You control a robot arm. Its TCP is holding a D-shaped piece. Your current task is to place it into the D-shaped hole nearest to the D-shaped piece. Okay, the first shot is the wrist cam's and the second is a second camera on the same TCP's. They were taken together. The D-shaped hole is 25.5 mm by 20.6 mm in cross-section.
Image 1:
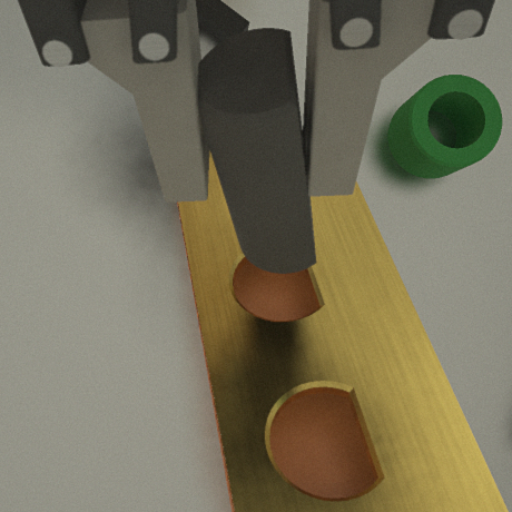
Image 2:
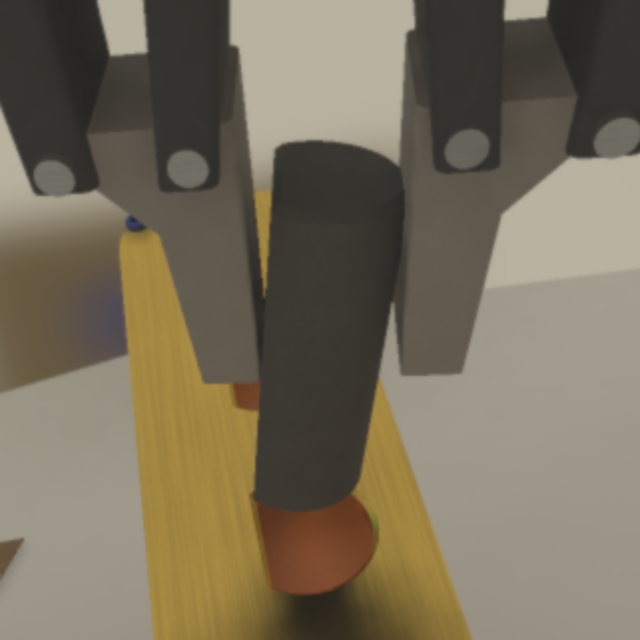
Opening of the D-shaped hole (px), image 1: (280, 278)
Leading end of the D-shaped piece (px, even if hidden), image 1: (286, 234)
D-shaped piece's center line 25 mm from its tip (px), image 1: (273, 168)
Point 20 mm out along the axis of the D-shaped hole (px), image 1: (281, 227)
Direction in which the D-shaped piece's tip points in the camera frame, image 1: [0.24, 0.50, 0.83]
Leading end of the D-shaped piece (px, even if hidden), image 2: (293, 467)
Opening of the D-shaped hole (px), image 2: (304, 530)
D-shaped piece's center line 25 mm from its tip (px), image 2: (305, 346)
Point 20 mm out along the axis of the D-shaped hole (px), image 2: (299, 462)
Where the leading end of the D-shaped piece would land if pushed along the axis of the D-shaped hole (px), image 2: (298, 527)
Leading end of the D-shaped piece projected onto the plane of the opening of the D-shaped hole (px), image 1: (285, 279)
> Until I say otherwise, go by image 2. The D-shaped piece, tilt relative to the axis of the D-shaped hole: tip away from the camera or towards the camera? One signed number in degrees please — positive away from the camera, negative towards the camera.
-7.3
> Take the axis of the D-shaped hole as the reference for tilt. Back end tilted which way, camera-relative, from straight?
Away from the camera.
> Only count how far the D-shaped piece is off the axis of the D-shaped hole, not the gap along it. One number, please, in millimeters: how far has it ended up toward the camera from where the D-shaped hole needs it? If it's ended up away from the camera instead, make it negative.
-1 mm
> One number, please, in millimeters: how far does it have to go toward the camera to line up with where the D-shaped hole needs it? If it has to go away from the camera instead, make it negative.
+1 mm
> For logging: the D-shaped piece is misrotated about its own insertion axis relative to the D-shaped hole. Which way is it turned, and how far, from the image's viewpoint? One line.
clockwise 10.9 degrees
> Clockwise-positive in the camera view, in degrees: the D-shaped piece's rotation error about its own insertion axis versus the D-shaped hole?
10.9°
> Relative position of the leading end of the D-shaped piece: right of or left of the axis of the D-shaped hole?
Left
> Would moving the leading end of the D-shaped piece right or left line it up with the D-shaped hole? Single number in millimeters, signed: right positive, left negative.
1
